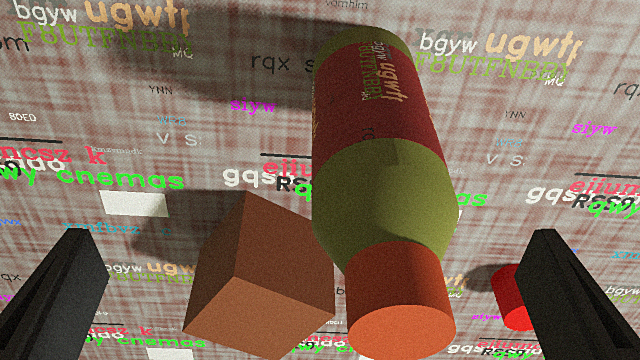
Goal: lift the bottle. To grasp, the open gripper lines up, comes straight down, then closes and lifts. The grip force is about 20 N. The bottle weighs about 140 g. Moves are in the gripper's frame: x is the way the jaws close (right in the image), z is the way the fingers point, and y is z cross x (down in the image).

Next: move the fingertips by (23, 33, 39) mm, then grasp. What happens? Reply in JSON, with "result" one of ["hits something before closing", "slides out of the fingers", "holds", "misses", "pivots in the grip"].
{"result": "holds"}

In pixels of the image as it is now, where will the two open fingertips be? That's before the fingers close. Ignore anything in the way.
(242, 223) and (524, 223)

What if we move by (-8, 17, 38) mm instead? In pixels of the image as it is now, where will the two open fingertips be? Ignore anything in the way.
(132, 189) and (439, 190)

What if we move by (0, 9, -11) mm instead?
(95, 322) and (528, 321)

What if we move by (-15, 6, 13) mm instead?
(63, 228) and (438, 228)
